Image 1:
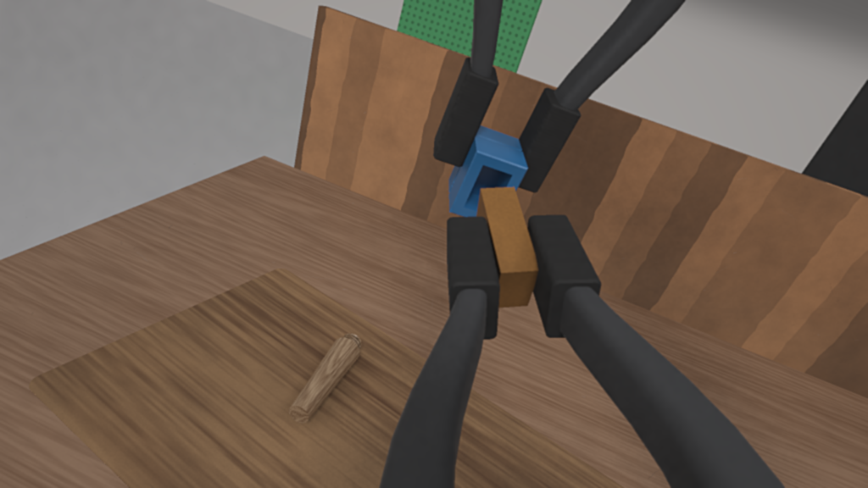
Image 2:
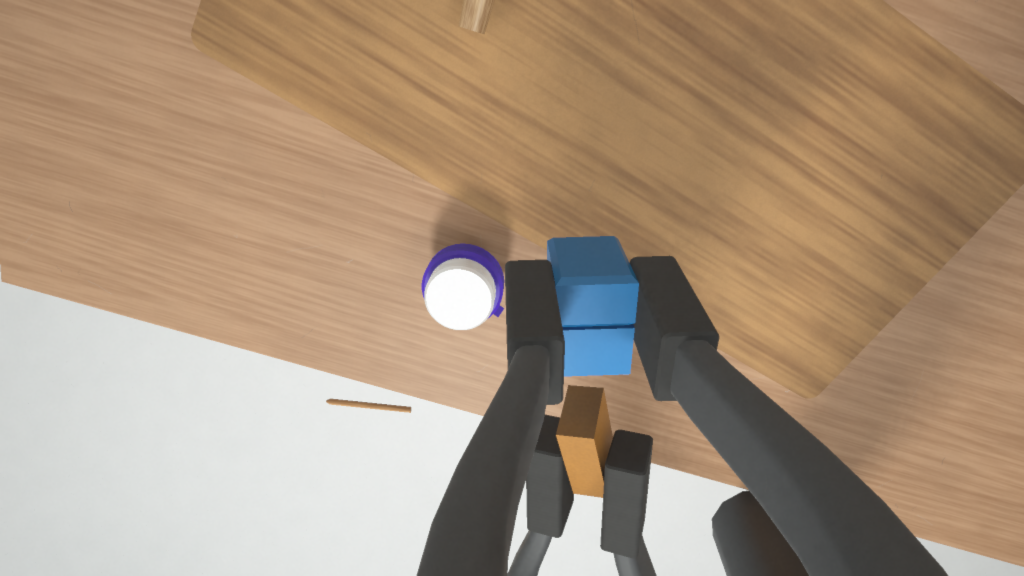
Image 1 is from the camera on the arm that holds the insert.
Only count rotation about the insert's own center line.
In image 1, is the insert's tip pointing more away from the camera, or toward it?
Away
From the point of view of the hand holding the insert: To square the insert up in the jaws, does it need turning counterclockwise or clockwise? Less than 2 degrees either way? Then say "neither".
Counterclockwise
